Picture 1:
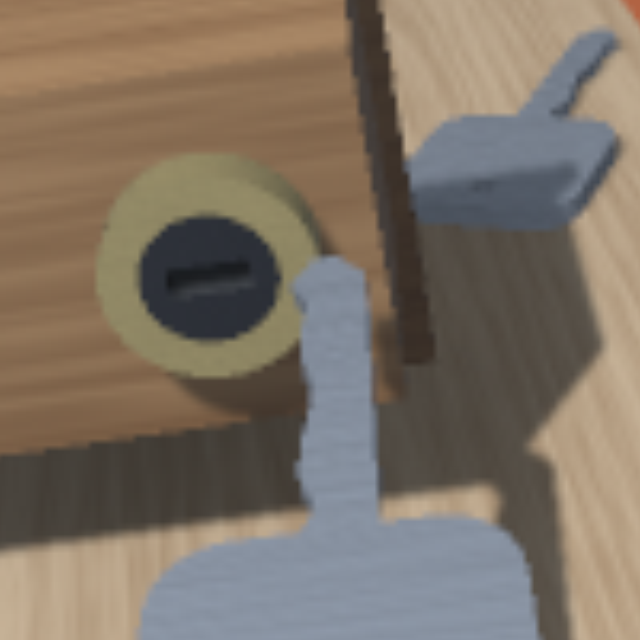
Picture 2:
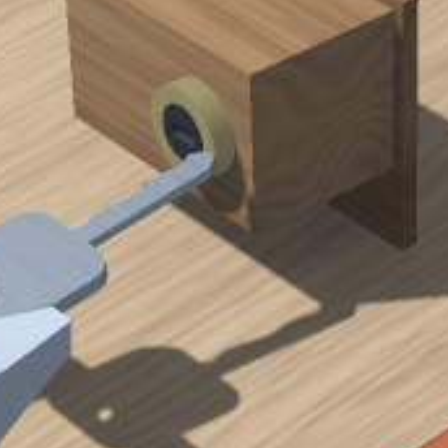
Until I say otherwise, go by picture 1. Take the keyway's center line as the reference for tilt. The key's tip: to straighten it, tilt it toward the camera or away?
Away, by 8°.
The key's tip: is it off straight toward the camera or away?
Toward, by 8°.
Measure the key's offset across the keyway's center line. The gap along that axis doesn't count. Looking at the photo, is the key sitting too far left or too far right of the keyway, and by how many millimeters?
Too far right, 10.5 mm
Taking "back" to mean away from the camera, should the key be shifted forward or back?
back
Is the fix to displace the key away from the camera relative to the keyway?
Yes
